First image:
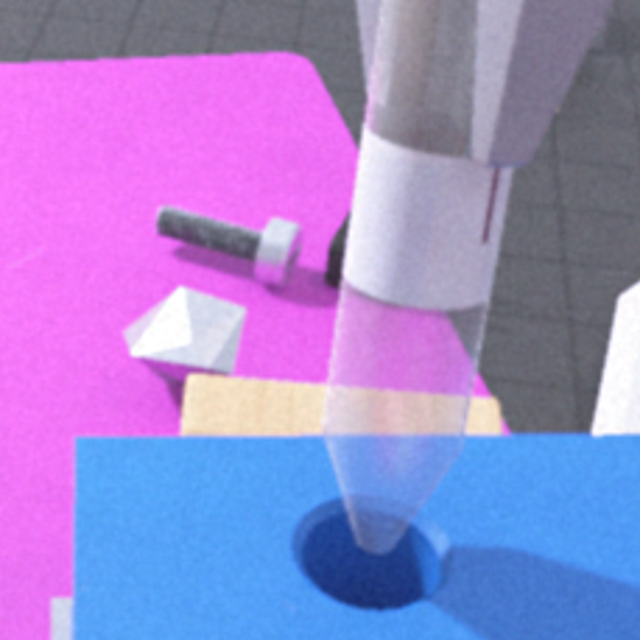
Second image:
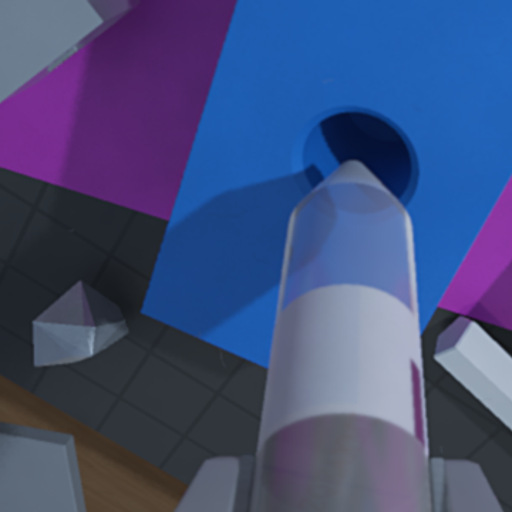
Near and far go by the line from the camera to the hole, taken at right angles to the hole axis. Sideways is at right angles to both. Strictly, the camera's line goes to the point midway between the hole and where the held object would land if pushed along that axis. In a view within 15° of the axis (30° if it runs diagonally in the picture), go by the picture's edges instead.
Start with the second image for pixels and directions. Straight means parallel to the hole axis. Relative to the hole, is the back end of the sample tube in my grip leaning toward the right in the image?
Yes
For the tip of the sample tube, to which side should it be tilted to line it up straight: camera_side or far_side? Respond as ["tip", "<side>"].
["tip", "far_side"]
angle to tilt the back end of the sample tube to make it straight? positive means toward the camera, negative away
+3°
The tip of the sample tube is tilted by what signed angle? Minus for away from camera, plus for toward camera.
+3°
